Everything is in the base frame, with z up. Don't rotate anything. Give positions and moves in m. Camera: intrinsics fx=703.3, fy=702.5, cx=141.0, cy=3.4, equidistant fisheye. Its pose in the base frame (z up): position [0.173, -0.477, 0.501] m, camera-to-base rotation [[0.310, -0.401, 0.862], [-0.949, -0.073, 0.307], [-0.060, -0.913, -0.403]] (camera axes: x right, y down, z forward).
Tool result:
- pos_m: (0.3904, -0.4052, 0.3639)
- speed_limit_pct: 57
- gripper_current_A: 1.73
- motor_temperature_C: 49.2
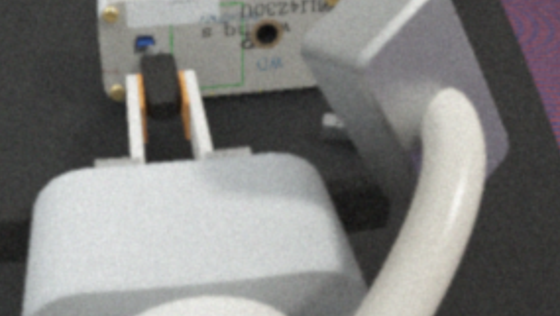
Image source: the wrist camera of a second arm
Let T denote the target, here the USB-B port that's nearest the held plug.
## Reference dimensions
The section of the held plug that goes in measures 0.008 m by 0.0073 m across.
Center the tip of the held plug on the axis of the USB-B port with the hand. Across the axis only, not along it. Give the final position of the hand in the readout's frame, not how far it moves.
(0.3890, -0.4014, 0.3678)
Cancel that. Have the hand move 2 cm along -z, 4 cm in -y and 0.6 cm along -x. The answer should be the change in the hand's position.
(-0.0060, -0.0400, -0.0200)
